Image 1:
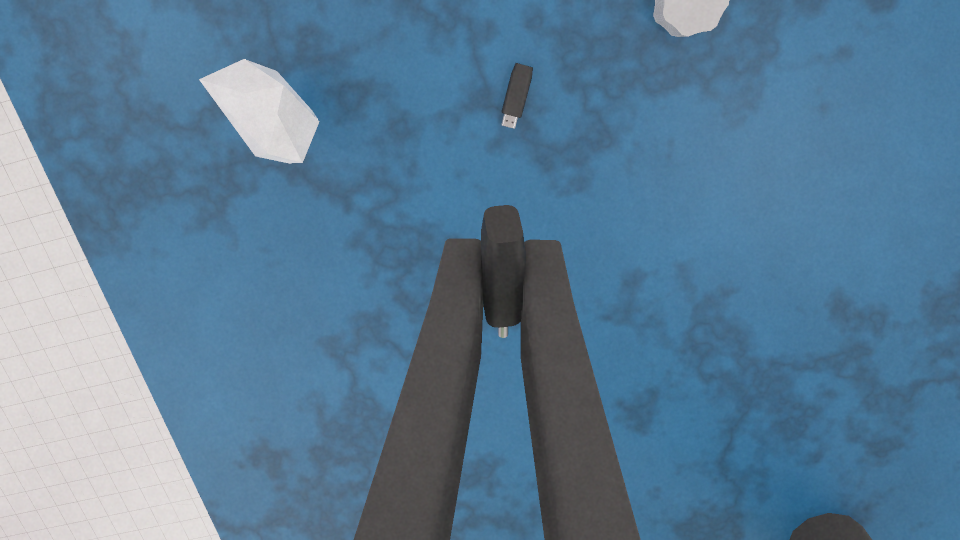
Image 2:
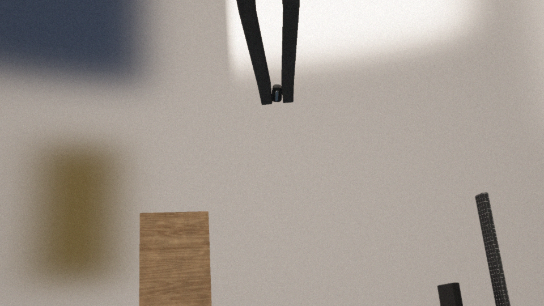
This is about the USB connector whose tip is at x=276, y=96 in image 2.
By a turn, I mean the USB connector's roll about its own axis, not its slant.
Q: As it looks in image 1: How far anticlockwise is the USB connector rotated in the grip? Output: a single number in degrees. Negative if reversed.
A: 9

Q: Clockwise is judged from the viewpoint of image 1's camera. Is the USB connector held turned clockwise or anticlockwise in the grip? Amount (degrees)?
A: Anticlockwise, 9 degrees

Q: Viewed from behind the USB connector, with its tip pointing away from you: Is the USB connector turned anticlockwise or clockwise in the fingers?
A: Anticlockwise

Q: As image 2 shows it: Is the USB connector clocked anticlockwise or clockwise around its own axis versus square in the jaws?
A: Clockwise
